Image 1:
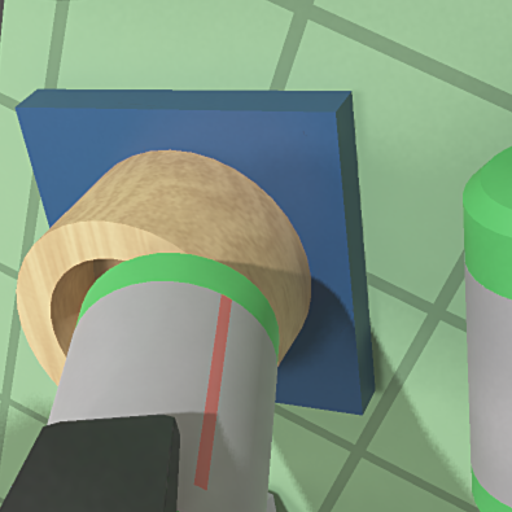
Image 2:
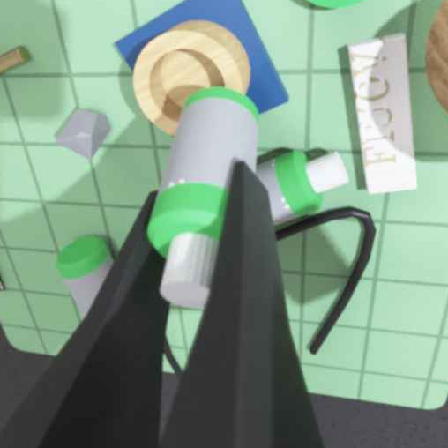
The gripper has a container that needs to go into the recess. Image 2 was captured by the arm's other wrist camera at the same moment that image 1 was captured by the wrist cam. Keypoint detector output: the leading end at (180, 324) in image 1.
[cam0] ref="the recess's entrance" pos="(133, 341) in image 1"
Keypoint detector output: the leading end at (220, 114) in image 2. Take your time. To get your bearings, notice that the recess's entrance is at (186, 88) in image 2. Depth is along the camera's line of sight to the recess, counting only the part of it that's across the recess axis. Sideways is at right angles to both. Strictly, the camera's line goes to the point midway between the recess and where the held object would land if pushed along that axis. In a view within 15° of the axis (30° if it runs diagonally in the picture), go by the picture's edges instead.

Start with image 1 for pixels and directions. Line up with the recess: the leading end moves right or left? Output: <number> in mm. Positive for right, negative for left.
-3.5

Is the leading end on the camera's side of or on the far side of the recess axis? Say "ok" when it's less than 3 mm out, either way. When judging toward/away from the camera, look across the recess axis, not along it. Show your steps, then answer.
Image 1: leading end at (180, 324), recess at (133, 341)
Image 2: leading end at (220, 114), recess at (186, 88)
Let g be the gap along the axis, d the offset away from image 1's camera, and s the offset to the right in image 1
s ≈ 3.5 mm
In image 1 it looks -5.3 mm out along the axis: 0.73 g + 0.68 d - 0.01 s = -5.3
In image 2 it looks 13.7 mm across the axis (right is positive): -0.88 d + 0.48 s = 13.7
Solving: g = 5.5 mm, d = -13.7 mm
Answer: Camera's side

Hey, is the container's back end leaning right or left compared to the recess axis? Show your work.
Leading end at (180, 324)
10 mm back along its center line: (170, 378)
If it were straight, that would be at (144, 371)
The difference has a component of 24.6 px right
At about 8.43 px/mm, that's 24.6 / 8.43 = 2.9 mm
Its back end leans asin(2.9 / 10) = 17° that way, so its leading end points left
Answer: Right
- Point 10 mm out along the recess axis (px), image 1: (99, 384)
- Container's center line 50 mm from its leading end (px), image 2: (196, 249)
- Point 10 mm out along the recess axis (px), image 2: (178, 98)
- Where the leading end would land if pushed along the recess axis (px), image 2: (224, 108)
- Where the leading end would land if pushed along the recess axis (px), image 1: (199, 300)

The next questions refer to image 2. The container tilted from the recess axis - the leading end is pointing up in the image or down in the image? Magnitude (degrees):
Up, 18°

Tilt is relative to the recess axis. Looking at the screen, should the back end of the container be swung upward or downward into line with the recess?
upward
